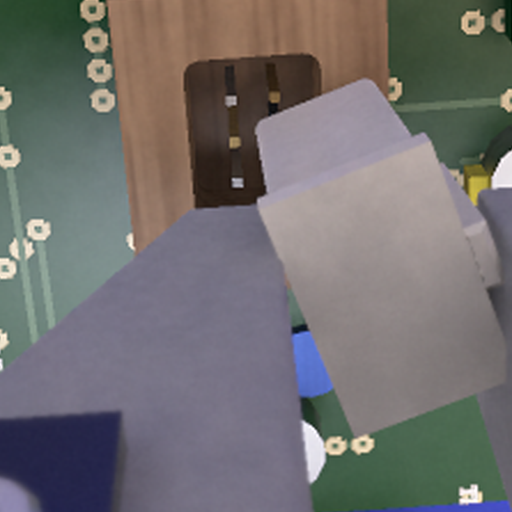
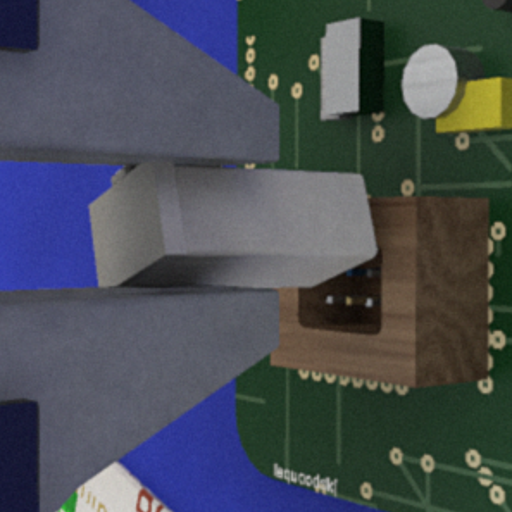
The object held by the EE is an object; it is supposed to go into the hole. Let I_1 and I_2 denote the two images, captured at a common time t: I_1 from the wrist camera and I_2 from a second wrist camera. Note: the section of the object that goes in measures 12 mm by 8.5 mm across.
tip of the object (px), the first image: (343, 179)
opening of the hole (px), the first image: (256, 147)
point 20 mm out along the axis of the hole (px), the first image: (269, 263)
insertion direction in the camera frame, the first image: [-0.02, -0.40, 0.92]
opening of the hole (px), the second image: (338, 287)
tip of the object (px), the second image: (336, 232)
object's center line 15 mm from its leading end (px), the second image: (207, 229)
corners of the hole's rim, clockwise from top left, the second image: (298, 241), (382, 243), (381, 336), (297, 327)
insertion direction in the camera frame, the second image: [0.81, 0.01, 0.59]
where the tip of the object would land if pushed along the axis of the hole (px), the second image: (351, 232)
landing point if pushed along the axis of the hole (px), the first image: (340, 169)
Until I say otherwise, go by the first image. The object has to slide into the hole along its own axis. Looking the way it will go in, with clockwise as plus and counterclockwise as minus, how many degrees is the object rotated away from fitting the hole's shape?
-18°
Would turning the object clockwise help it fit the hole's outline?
Yes.
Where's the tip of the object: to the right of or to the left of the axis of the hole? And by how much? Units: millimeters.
5.3 mm right
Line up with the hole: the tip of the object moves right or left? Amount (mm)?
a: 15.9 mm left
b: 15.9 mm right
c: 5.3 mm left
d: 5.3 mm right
c
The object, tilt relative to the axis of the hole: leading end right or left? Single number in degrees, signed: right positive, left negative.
-1
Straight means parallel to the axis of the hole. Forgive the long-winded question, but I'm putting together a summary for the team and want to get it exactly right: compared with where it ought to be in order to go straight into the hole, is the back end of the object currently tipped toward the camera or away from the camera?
Toward
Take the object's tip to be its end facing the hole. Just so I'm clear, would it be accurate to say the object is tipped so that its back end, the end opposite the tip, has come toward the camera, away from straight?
Yes
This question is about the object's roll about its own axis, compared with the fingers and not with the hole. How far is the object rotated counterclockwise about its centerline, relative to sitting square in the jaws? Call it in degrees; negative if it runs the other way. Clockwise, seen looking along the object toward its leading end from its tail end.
18
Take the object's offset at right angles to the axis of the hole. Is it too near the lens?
No
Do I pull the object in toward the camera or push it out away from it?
Pull it in toward the camera, 2.7 mm.
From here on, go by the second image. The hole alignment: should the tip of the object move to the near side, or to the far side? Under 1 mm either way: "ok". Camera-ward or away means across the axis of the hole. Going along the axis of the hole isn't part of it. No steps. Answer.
far side
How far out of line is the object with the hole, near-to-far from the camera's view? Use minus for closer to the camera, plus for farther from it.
-2.2 mm
